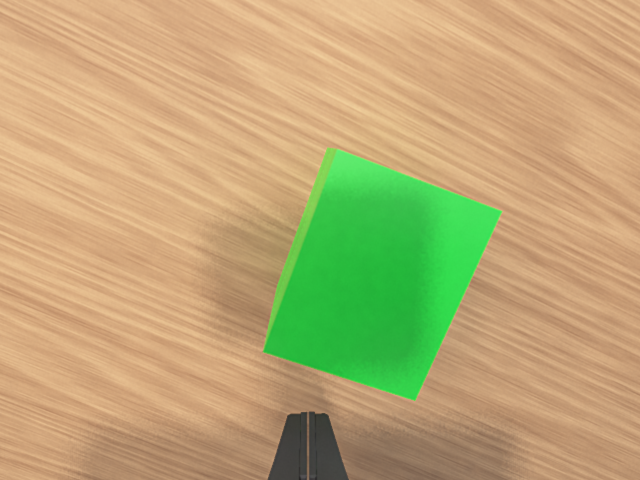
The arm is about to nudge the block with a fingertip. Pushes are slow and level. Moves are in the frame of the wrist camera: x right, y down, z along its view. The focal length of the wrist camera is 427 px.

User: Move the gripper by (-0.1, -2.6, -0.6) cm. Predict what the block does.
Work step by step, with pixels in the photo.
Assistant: The push goes from (307, 423) to (303, 311).
In the photo, it goes mostly up.
The center of mass is at (365, 256). Projected to the push's height, it's at (370, 267).
The push's line passes left of the center of mass.
Pushing up, left of the center of mass, turns it clockwise.
Answer: It slides, and turns clockwise by about 15° (seen from above).

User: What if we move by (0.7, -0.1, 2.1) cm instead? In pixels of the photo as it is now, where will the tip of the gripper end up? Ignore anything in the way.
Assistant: (334, 386)

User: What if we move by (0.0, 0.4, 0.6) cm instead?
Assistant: (308, 427)

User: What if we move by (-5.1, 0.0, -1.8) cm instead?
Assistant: (20, 467)
